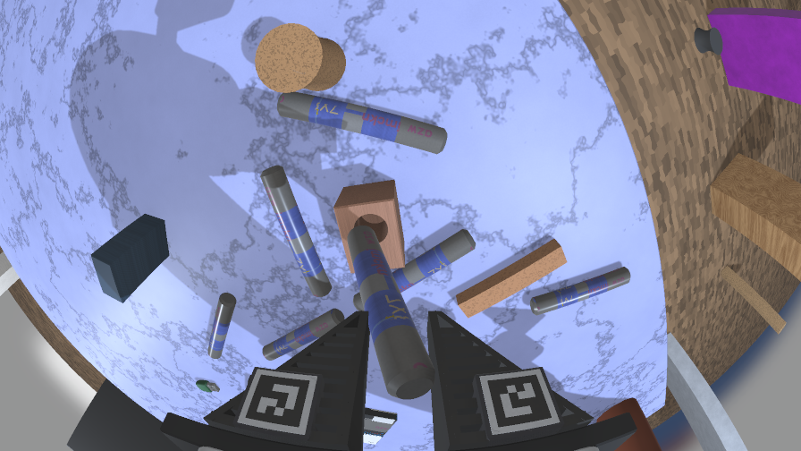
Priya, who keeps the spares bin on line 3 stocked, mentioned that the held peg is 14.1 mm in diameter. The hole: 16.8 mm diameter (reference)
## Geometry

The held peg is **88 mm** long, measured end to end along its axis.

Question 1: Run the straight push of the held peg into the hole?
Not yet. Tilt the held peg's tail end 15° left and 4° to the far side, pivoting on its tip. Move the held peg 4.1 mm right and 4.2 mm to the near side. Then push it straight in.
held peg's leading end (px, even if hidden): [360, 236]
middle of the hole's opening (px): [370, 229]
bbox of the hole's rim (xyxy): [353, 213, 388, 244]
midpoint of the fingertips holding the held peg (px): [398, 320]
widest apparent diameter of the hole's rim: 34 px
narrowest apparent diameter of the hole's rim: 30 px
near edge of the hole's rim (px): [374, 214]
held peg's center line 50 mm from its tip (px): [382, 301]
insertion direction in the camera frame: [0.00, -0.45, 0.89]
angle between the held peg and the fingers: 15°
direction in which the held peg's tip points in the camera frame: [-0.26, -0.43, 0.87]
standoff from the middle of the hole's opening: 1.4 mm
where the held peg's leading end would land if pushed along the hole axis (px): [361, 235]
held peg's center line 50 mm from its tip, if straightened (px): [345, 304]
